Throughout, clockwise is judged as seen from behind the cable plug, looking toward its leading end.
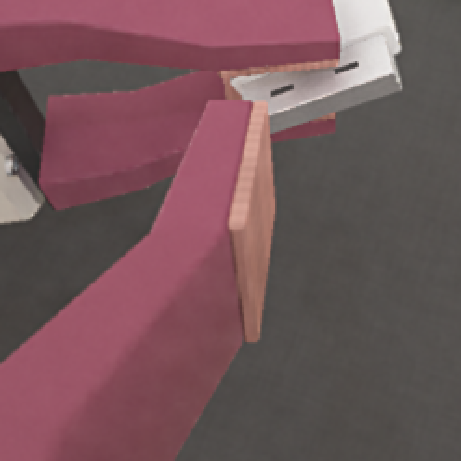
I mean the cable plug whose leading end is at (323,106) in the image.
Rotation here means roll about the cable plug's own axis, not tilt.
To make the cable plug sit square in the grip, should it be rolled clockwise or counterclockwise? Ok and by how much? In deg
counterclockwise, 22°
